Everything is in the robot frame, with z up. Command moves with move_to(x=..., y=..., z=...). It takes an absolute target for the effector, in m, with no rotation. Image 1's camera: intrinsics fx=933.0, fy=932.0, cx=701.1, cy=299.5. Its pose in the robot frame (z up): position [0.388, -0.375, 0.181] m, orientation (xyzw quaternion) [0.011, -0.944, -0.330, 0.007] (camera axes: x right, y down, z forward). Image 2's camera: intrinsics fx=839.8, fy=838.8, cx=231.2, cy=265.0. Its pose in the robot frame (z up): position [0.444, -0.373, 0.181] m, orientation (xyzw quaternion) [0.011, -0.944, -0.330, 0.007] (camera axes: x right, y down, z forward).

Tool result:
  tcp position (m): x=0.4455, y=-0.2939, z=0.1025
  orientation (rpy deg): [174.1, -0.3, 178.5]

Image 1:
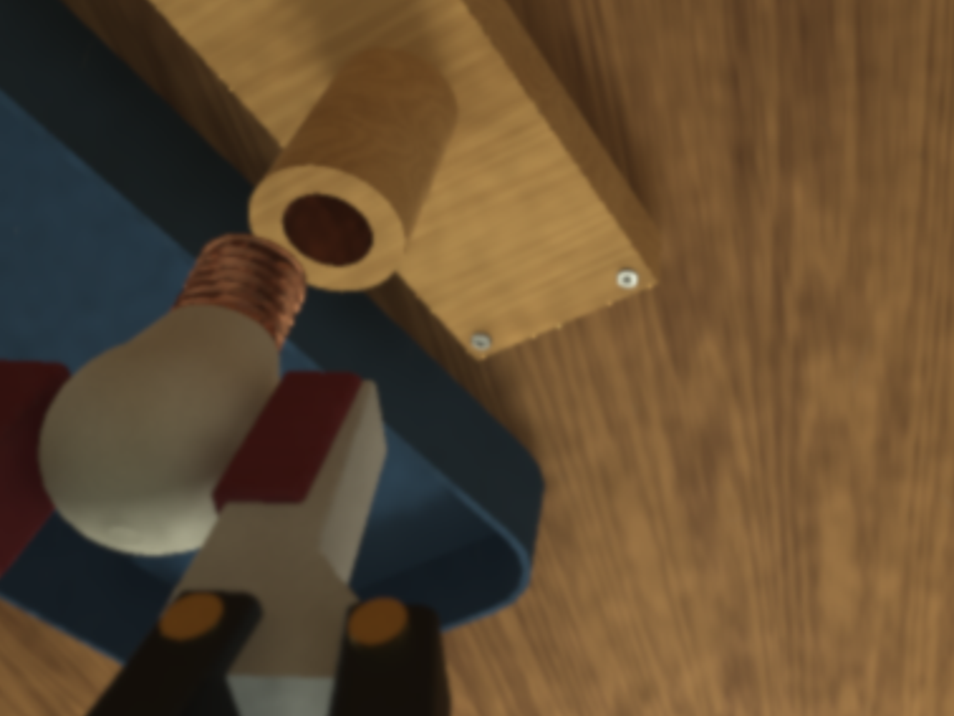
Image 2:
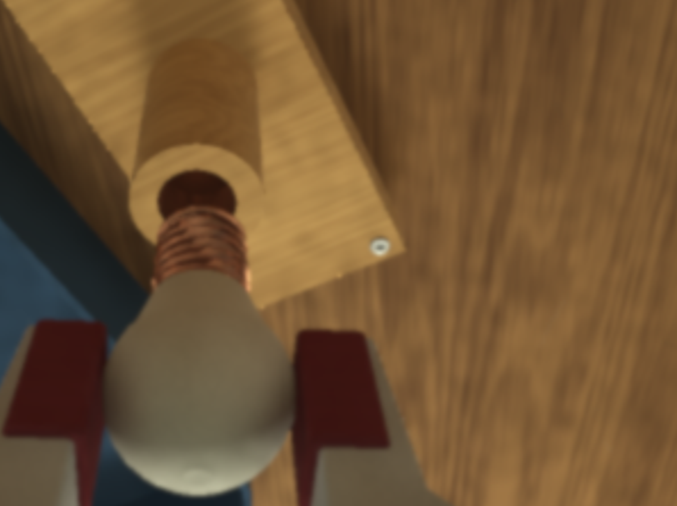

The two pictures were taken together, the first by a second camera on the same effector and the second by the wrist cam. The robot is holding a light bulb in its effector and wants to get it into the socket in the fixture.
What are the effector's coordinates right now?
x=0.4455, y=-0.2939, z=0.1025
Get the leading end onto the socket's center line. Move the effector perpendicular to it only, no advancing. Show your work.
Now at x=0.4455, y=-0.2939, z=0.1025
Move by x=0.0015, y=0.0125, z=0.0000
x: 0.4455 + 0.0015 = 0.4470
y: -0.2939 + 0.0125 = -0.2814
z: 0.1025 + 0.0000 = 0.1025
Answer: move_to(x=0.4470, y=-0.2814, z=0.1025)
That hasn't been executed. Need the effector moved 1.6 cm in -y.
move_to(x=0.4455, y=-0.3099, z=0.1025)
